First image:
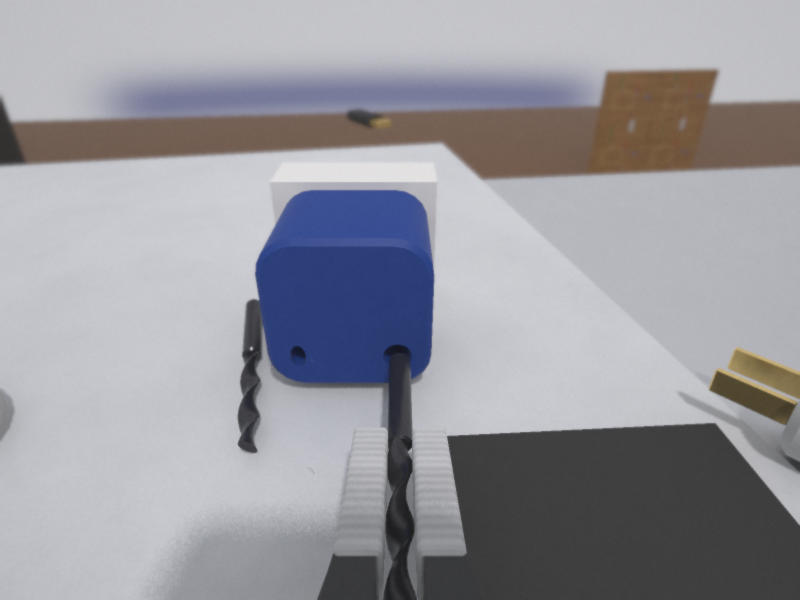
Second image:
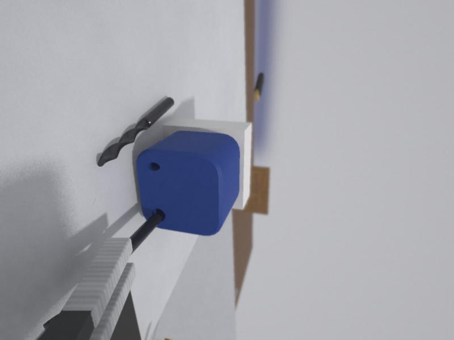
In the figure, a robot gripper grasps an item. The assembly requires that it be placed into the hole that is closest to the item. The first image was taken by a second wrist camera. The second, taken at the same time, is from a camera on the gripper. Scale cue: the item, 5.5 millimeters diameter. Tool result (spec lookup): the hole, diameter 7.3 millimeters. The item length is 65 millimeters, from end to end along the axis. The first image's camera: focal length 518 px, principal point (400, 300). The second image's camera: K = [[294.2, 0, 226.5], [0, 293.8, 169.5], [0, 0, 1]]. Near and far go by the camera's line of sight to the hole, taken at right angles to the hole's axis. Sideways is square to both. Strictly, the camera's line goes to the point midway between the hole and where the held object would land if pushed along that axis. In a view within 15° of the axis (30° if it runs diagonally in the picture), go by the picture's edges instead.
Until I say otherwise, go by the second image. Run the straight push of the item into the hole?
Yes. It's lined up and straight, so push it straight in.

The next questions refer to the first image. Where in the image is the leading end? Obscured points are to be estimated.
(399, 360)

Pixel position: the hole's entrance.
(397, 356)

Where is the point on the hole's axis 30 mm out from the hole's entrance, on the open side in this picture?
(396, 443)

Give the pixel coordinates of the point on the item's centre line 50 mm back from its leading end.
(400, 537)

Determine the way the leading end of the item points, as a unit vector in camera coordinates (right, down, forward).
[0.00, -0.51, 0.86]

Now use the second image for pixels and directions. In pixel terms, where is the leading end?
(156, 217)

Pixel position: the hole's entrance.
(158, 215)

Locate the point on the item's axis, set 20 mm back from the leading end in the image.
(134, 241)

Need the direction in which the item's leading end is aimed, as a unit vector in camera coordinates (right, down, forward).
[0.27, -0.37, 0.89]

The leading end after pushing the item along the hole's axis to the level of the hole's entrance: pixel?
(158, 216)

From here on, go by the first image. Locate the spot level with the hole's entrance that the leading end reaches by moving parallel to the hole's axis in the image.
(399, 356)
